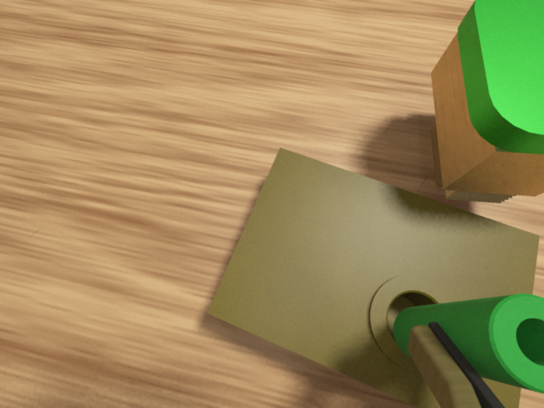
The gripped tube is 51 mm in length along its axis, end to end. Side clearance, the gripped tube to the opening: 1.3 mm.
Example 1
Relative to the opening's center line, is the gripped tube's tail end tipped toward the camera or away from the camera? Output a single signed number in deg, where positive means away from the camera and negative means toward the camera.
-1
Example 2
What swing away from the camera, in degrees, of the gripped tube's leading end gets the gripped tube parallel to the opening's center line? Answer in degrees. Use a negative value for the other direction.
-1
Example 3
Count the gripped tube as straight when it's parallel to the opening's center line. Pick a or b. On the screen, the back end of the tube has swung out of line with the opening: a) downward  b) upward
b
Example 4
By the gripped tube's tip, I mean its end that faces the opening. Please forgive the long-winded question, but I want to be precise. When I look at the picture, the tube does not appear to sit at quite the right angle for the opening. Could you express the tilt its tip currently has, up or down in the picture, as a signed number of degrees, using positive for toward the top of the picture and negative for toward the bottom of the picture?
-2°
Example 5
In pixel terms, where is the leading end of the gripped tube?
(418, 333)
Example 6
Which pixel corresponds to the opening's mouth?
(417, 321)
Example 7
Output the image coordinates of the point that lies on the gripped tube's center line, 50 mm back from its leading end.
(533, 341)
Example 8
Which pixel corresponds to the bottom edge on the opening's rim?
(419, 352)
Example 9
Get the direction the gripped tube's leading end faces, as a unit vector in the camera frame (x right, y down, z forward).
[0.04, 0.36, 0.93]
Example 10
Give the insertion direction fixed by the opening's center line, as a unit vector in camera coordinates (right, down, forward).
[0.03, 0.33, 0.94]
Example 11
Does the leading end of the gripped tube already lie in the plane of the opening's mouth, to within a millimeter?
yes
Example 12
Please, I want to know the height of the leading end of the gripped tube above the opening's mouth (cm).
0.04 cm
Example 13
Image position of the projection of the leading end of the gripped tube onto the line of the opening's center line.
(417, 321)
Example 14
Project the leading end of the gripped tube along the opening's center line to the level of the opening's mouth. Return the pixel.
(418, 333)
